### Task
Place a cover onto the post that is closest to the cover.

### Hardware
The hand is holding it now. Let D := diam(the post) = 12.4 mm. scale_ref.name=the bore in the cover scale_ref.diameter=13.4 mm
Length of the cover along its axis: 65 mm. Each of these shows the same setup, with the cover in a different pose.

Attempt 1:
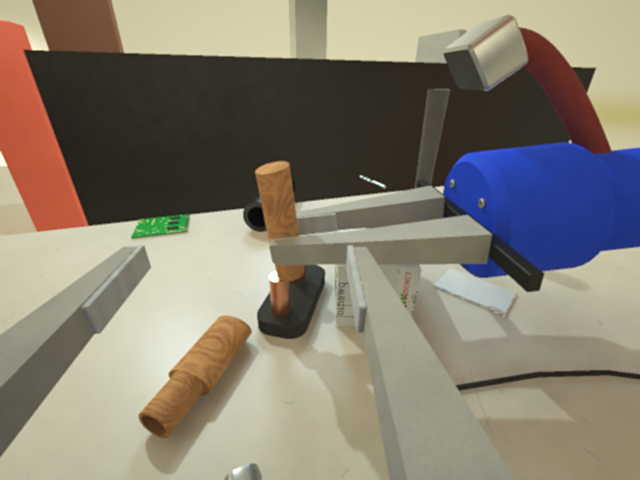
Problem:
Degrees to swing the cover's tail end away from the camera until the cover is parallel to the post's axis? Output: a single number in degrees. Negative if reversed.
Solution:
-1
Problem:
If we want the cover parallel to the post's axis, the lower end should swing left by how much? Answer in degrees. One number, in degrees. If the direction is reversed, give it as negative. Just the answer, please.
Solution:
6
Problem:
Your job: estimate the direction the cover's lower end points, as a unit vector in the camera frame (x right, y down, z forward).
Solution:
[0.10, 0.88, 0.46]

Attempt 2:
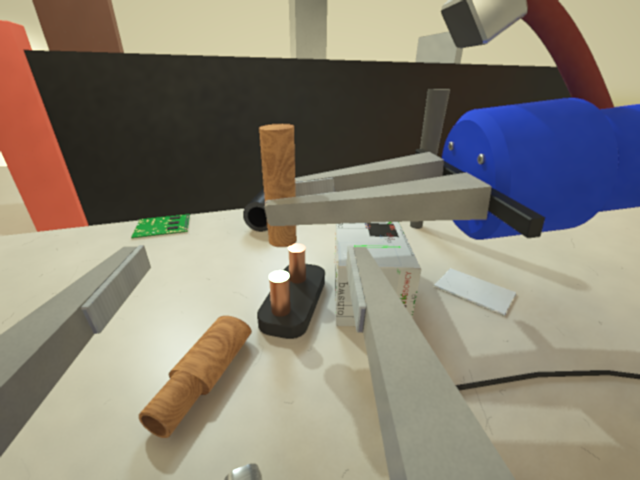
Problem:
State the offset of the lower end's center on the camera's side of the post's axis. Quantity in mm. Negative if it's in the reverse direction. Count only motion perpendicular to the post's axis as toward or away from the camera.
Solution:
-6.5
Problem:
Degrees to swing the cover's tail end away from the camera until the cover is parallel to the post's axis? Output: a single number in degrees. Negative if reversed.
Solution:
-1
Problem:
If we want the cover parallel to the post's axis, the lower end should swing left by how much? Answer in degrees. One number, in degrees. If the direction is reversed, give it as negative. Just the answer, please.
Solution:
0
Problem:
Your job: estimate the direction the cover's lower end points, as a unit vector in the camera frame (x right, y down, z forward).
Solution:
[-0.01, 0.89, 0.45]
